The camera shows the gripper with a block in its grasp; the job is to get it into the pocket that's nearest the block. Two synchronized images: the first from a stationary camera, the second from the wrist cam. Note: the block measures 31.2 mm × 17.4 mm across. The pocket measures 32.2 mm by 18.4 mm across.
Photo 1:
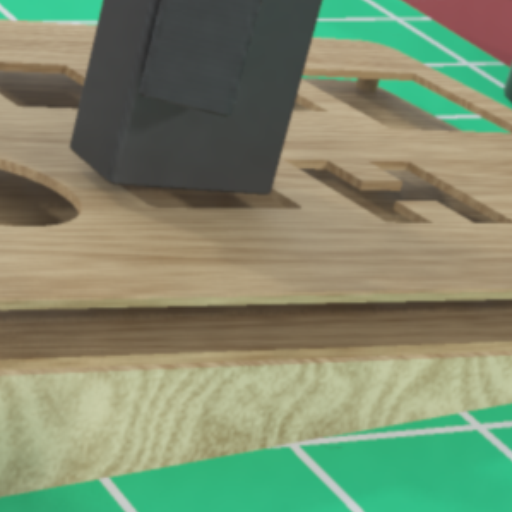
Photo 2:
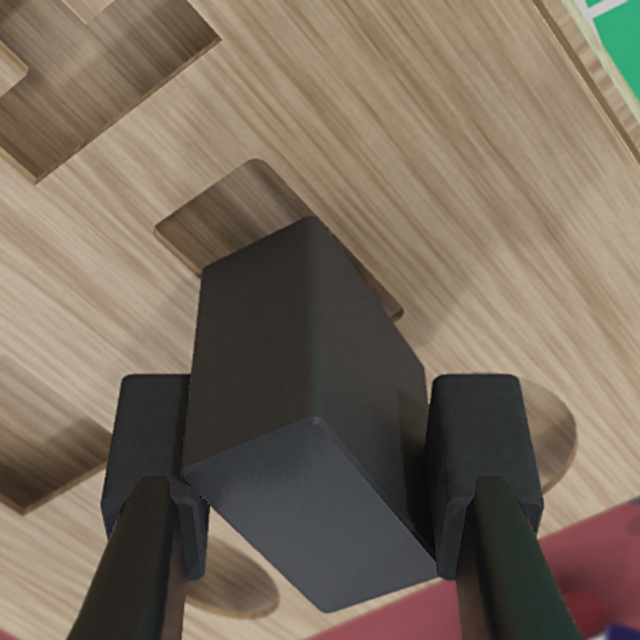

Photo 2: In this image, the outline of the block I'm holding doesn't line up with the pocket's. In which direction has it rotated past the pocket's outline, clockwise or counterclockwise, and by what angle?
Clockwise, 7°.
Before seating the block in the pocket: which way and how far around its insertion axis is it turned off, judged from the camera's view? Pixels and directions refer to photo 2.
clockwise 7°
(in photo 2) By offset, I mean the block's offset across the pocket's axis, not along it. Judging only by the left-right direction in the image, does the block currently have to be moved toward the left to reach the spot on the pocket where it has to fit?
Yes
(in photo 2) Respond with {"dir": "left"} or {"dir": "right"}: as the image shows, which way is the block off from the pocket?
{"dir": "right"}
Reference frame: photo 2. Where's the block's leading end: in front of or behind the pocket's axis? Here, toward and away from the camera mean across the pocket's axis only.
behind
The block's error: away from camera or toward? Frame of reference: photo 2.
Away from the camera.
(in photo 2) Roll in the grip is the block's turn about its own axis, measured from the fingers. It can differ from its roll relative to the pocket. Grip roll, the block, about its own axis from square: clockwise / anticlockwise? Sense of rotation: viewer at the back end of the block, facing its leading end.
anticlockwise
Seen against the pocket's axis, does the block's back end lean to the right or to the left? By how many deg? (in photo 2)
0°
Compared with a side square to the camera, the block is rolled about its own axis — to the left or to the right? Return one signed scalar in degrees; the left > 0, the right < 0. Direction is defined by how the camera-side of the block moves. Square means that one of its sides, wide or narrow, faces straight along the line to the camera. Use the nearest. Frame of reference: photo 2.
+30
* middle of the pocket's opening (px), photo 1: (200, 188)
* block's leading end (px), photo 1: (169, 172)
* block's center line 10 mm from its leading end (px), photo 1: (183, 115)
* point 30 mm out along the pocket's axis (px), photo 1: (243, 16)
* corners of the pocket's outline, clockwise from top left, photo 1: (93, 167), (244, 170), (305, 209), (152, 208)
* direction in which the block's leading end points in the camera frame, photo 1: [-0.20, 0.89, 0.41]
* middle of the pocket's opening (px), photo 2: (282, 273)
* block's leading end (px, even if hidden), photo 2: (317, 320)
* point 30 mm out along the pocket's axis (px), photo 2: (279, 441)
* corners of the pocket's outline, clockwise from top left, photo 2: (146, 230), (257, 153), (409, 313), (303, 374)
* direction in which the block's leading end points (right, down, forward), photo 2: [0.00, -0.71, 0.70]
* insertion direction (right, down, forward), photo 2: [0.00, -0.72, 0.70]
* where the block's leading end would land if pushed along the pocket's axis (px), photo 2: (317, 306)
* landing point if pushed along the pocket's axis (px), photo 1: (165, 188)
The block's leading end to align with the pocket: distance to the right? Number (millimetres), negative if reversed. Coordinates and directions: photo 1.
+6
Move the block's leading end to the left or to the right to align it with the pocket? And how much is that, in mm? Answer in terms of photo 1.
6 mm right
